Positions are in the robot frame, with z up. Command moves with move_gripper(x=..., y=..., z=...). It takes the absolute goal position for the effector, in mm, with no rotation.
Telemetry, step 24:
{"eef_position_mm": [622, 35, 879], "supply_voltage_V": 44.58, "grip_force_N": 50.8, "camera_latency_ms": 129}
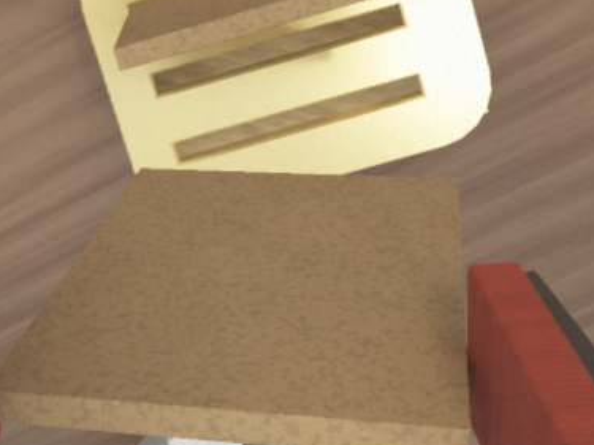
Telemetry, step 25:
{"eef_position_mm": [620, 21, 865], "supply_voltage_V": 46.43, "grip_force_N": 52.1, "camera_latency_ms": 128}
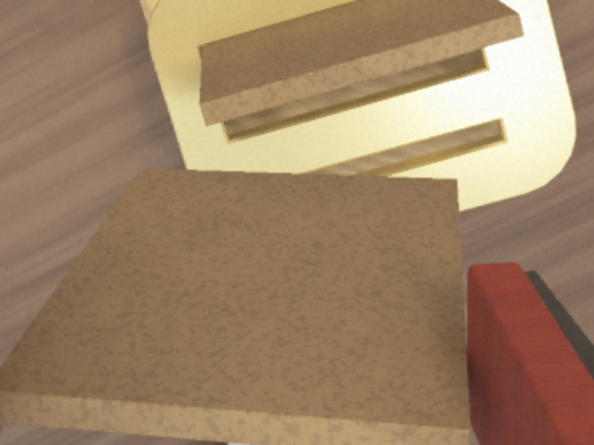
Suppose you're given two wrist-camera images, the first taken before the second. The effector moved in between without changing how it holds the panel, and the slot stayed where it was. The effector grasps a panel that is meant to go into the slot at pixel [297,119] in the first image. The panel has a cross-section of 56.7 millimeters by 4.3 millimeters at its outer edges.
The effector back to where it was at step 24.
move_gripper(x=622, y=35, z=879)
